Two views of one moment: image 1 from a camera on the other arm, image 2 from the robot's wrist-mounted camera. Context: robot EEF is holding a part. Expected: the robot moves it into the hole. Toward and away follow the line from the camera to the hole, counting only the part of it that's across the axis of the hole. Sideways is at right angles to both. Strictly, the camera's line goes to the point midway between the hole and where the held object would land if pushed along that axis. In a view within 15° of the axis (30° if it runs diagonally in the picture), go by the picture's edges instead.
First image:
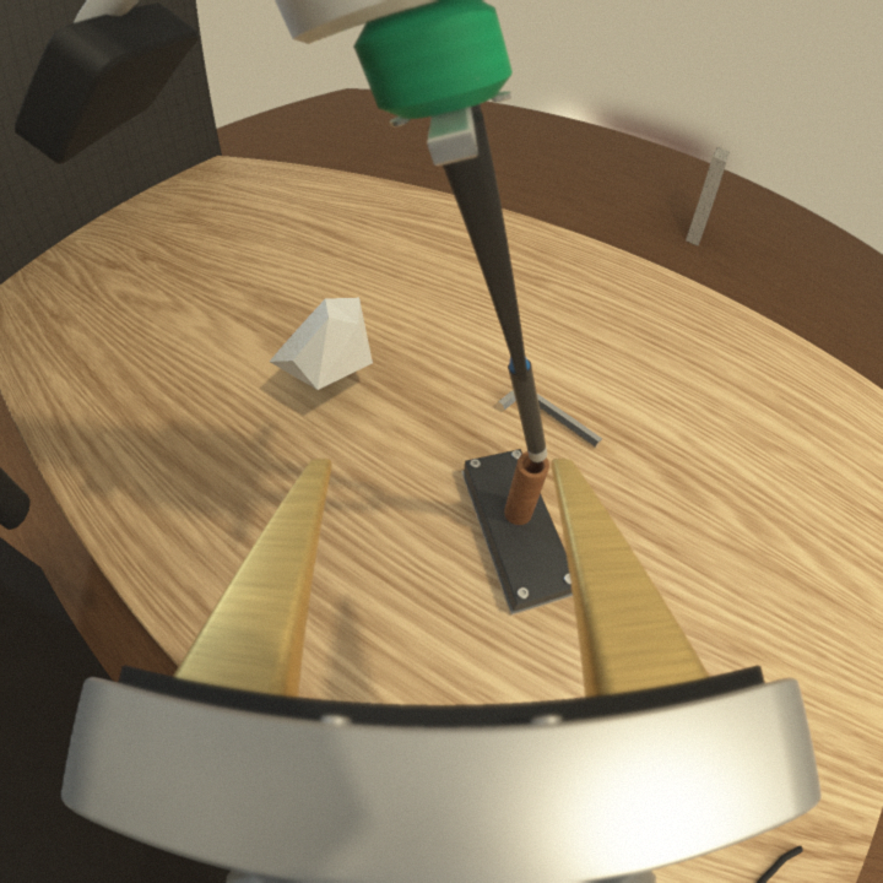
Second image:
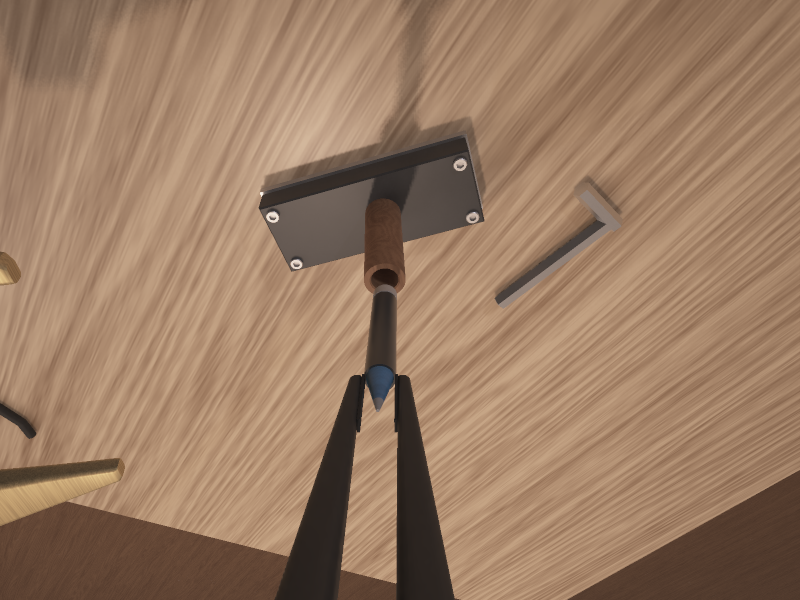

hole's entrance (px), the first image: (533, 464)
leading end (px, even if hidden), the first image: (538, 455)
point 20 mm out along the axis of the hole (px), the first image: (540, 441)
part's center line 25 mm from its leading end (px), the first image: (532, 427)
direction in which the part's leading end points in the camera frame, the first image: [0.28, 0.56, 0.78]
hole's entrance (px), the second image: (384, 280)
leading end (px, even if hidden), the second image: (385, 294)
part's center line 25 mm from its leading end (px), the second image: (383, 319)
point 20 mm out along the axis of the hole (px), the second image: (385, 311)
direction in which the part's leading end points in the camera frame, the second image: [0.00, -0.38, 0.92]
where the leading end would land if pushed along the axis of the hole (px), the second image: (384, 282)
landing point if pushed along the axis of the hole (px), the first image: (535, 464)

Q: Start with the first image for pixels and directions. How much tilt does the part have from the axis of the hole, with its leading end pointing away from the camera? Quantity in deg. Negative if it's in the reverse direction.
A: 8.0

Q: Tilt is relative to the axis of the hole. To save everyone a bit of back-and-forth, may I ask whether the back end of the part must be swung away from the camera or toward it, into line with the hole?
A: Away

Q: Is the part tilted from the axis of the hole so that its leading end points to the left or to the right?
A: right

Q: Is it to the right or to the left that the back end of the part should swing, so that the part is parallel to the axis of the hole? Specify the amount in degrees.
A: 15.3 degrees right
